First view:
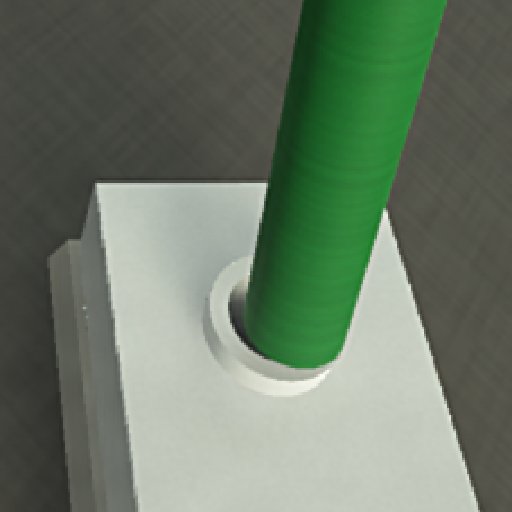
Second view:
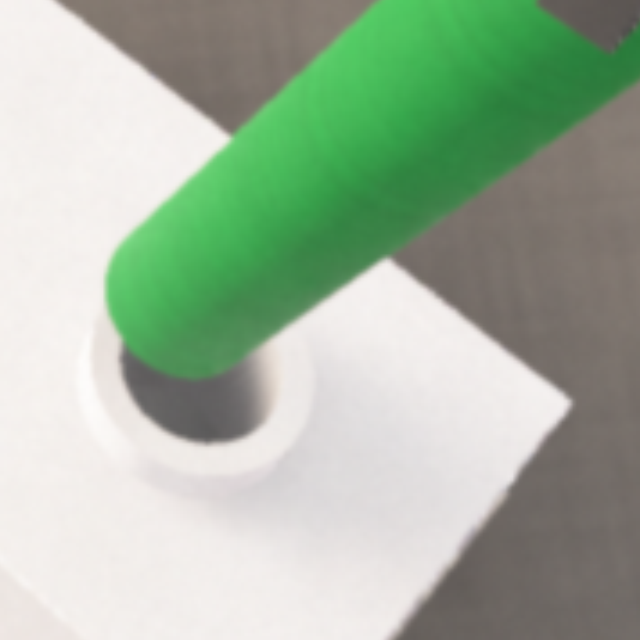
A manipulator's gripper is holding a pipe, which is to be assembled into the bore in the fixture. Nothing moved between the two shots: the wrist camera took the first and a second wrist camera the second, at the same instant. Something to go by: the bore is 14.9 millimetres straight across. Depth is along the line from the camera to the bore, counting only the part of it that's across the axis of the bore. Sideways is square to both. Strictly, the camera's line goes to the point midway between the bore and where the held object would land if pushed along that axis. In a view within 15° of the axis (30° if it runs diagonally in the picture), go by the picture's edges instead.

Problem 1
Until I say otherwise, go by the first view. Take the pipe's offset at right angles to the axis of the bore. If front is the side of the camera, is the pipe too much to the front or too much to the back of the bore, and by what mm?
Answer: Too much to the front, 4 mm.
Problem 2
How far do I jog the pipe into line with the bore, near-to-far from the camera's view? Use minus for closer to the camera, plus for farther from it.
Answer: +4 mm
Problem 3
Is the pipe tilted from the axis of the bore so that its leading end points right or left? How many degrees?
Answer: 10° right
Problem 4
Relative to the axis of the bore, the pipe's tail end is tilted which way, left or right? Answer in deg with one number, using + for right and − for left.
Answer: -10
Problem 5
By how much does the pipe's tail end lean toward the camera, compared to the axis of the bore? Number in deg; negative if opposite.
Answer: -6
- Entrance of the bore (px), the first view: [277, 315]
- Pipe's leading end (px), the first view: [293, 324]
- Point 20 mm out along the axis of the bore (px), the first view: [311, 258]
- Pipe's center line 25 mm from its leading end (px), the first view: [319, 216]
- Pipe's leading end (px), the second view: [181, 298]
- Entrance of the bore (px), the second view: [201, 365]
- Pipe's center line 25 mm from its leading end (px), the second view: [305, 198]
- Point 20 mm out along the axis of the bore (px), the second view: [252, 274]
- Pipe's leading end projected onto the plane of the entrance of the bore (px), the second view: [164, 331]
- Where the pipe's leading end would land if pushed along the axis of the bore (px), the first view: [281, 343]
